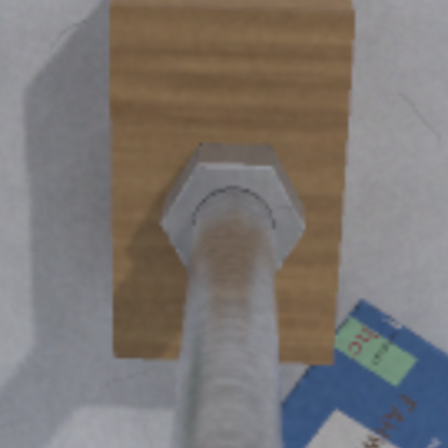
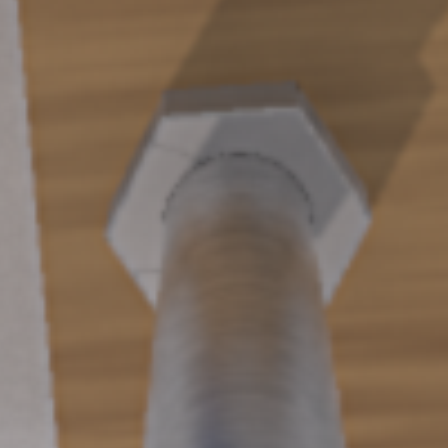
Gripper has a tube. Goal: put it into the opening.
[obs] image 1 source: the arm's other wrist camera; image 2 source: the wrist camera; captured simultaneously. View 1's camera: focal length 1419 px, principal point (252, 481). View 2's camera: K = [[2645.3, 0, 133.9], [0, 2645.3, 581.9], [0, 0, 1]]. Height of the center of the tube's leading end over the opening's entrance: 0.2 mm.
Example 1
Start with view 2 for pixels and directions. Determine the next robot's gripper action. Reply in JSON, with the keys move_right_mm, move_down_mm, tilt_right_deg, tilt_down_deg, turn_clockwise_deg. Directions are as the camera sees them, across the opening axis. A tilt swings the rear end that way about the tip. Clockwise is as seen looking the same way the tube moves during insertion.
{"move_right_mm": 0.0, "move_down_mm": 0.1, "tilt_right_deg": 0, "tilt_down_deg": 0, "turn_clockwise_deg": 0}
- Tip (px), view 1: (233, 228)
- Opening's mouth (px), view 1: (233, 227)
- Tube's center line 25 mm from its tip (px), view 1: (231, 278)
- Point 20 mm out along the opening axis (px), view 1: (231, 266)
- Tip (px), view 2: (238, 227)
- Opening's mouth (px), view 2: (238, 228)
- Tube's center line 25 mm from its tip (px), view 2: (240, 291)
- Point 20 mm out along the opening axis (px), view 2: (240, 279)
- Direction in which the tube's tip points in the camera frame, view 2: [0.03, -0.34, 0.94]
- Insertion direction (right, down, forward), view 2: [0.03, -0.35, 0.94]
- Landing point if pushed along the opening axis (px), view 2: (238, 227)
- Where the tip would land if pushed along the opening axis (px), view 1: (233, 227)
